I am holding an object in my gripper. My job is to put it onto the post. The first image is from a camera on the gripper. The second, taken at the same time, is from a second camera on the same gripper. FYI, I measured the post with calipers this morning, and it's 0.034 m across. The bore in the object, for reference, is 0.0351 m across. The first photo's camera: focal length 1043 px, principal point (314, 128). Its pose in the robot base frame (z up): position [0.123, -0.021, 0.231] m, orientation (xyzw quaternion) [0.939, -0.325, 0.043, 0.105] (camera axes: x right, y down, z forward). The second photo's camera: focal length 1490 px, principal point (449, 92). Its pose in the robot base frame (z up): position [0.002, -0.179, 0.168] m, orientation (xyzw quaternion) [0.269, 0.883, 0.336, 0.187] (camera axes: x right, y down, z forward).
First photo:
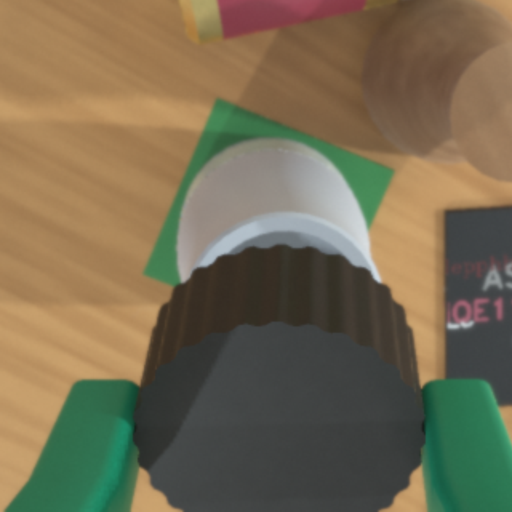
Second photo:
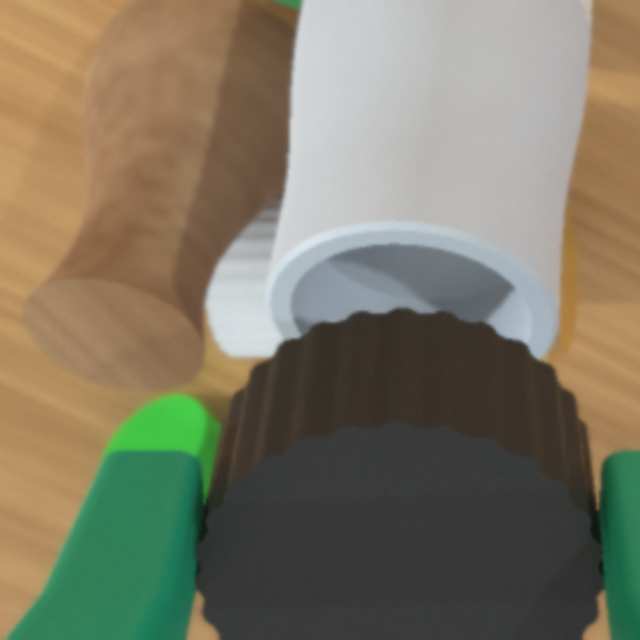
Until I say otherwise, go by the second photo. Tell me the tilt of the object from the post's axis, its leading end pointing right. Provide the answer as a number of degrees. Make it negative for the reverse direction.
-3
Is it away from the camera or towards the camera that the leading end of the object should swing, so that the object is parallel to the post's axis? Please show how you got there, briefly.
If it were straight, the object would be seen about 60° from end-on
It's seen about 41° from end-on
Its back end leans 60 - 41 = 19° towards the camera, so its leading end points away from the camera
So: Towards
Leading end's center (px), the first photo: (282, 354)
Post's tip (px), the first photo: (284, 312)
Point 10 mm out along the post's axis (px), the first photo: (287, 332)
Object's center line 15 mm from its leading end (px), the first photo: (279, 425)
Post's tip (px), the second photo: (410, 318)
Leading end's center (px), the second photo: (404, 459)
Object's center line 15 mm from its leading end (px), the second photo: (400, 564)
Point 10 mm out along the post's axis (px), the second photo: (401, 393)
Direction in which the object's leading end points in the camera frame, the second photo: [0.00, -0.46, 0.89]
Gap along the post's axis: 18.4 mm
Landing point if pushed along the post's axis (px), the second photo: (421, 317)
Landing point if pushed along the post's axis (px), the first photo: (277, 315)
